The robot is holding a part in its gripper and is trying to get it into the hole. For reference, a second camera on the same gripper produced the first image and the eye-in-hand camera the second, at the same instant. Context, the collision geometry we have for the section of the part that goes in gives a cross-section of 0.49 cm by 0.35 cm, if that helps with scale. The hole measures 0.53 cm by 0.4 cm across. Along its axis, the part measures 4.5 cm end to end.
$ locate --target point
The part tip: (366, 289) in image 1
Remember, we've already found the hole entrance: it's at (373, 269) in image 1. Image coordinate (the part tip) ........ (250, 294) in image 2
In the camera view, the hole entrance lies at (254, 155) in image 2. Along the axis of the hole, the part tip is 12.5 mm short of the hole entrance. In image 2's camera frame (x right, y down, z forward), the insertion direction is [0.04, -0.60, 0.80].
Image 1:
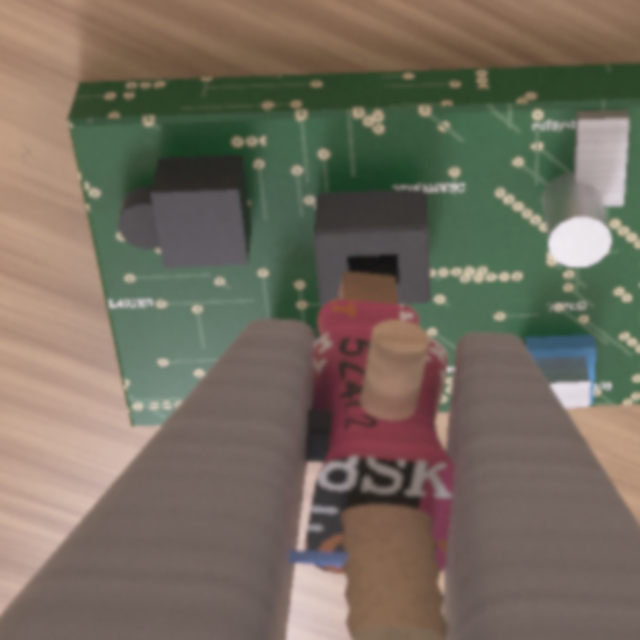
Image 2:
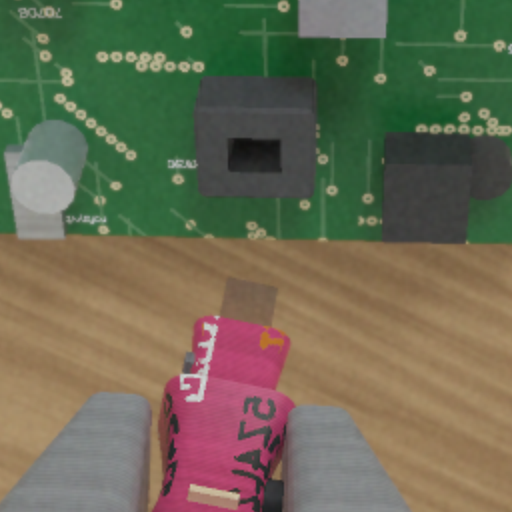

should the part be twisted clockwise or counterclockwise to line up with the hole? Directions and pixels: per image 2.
counterclockwise
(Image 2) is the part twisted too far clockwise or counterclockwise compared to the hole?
clockwise
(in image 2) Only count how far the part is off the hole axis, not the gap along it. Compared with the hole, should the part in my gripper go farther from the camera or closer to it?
It should go closer to the camera.
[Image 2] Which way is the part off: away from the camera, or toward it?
away
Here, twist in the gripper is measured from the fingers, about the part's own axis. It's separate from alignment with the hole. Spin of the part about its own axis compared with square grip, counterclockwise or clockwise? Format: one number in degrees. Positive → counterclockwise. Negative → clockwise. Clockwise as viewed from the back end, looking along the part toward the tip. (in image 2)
-6
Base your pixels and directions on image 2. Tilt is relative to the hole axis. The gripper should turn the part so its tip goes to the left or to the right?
So the tip goes to the left.
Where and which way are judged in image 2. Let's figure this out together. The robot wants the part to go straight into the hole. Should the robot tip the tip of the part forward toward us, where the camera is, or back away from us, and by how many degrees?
Back away from us, 8 degrees.
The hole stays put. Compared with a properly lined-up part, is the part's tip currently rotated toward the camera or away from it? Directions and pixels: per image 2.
The tip is rotated 8° toward the camera.
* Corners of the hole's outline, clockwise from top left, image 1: (346, 255), (398, 253), (399, 283), (348, 285)
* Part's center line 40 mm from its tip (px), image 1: (393, 589)
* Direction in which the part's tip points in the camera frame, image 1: [-0.12, -0.47, 0.87]
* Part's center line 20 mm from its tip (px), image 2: (218, 460)
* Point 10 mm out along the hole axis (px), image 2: (246, 212)
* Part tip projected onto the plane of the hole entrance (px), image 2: (259, 220)
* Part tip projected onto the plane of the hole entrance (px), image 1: (366, 210)
